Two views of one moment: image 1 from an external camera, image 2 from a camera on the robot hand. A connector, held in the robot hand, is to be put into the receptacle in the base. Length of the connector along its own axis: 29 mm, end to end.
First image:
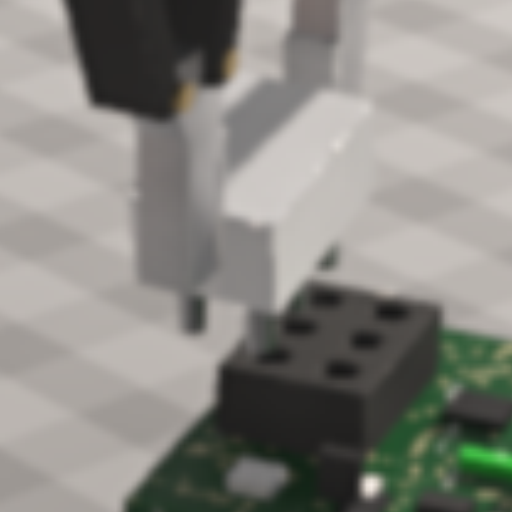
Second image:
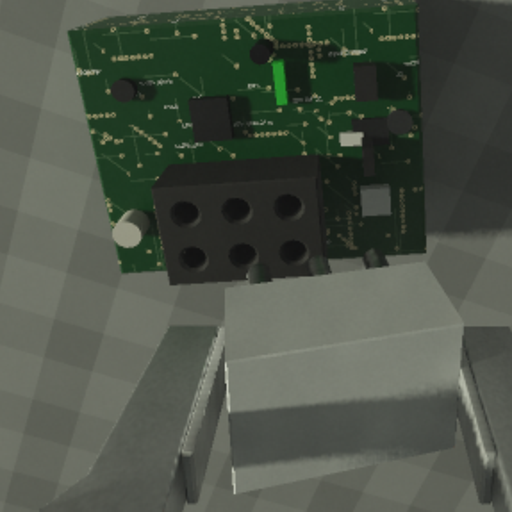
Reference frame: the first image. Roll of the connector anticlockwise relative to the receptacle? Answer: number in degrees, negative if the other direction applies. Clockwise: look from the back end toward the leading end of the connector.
-4

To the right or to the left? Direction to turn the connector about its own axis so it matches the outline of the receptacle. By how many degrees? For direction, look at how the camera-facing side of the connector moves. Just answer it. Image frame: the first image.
Right, 4°

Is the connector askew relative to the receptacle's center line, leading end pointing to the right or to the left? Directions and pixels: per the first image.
Right

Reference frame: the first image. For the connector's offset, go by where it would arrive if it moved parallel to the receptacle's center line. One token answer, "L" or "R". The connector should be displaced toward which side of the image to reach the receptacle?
R

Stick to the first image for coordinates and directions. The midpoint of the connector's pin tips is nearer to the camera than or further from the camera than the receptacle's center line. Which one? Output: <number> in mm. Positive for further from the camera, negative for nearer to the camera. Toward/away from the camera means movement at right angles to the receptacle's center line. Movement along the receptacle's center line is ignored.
-14.9

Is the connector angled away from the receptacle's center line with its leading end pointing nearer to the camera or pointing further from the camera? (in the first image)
Further

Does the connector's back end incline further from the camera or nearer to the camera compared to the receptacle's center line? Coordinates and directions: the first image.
Nearer
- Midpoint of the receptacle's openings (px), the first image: (331, 333)
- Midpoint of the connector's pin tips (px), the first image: (259, 294)
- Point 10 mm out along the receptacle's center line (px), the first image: (334, 279)
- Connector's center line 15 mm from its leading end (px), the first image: (255, 219)
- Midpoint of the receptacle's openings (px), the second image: (240, 233)
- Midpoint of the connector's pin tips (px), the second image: (317, 290)
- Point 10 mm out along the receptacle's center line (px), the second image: (232, 259)
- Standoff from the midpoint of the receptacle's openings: 13.7 mm
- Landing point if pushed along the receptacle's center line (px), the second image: (320, 252)
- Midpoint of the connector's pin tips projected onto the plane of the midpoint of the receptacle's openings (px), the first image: (256, 370)
